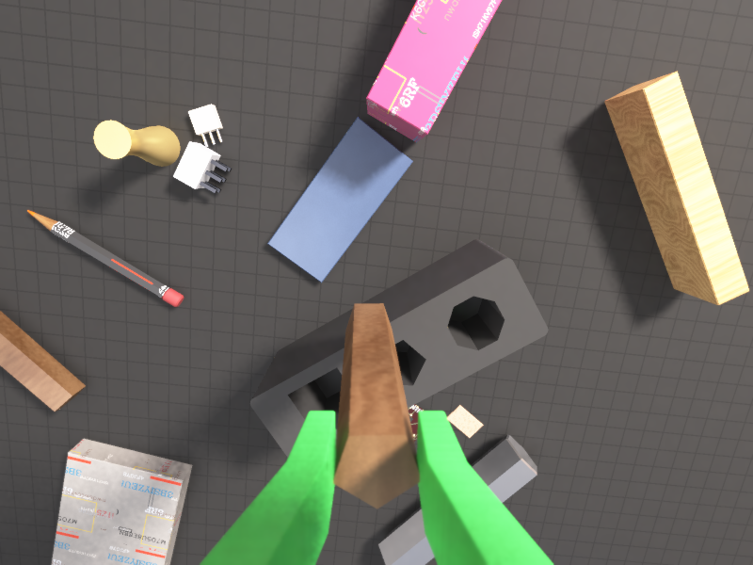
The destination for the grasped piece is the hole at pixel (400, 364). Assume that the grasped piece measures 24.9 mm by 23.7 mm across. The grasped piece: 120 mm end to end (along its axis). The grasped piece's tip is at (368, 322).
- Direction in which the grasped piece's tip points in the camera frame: [-0.04, -0.25, 0.97]
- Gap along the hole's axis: 10.5 mm
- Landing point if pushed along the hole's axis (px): (369, 316)
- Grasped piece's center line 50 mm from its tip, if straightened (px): (368, 360)
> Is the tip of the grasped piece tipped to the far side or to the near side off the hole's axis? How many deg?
Near side, 1°
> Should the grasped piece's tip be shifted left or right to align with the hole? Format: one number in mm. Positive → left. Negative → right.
-15.5
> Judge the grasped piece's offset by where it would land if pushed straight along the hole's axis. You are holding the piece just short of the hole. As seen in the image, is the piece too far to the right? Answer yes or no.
No
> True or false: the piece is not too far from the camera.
True
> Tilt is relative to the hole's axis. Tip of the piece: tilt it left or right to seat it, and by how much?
Right by 2°
